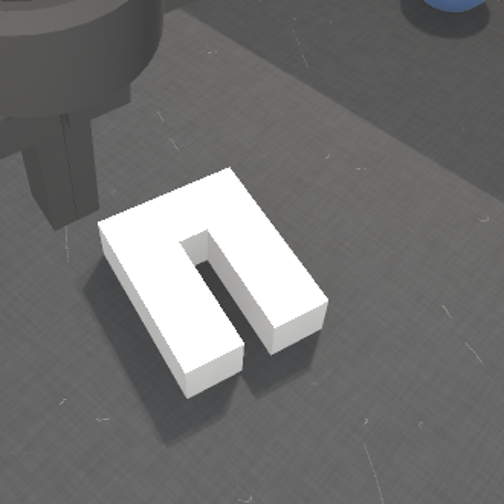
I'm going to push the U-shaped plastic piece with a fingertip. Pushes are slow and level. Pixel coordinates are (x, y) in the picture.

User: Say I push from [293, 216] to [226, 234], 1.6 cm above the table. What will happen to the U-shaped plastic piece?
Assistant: It slides, and turns counterclockwise by about 10° (seen from above).
